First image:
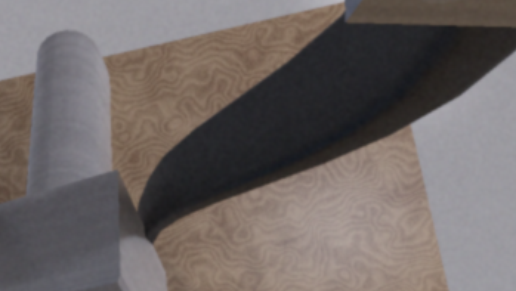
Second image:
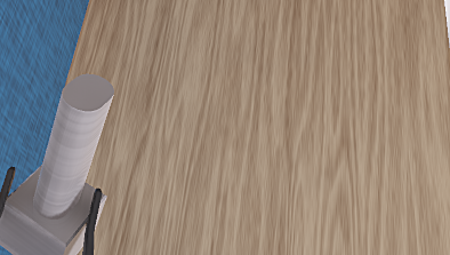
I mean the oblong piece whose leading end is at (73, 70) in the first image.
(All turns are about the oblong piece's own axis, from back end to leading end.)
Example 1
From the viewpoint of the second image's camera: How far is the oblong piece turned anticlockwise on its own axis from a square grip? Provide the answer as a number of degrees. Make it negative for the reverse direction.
-24
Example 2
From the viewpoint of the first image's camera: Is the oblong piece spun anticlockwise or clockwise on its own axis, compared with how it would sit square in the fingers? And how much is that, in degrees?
Anticlockwise, 24 degrees
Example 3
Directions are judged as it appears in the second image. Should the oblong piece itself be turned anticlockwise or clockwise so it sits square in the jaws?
Anticlockwise
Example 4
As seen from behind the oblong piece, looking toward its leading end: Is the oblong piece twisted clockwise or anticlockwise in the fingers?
Anticlockwise
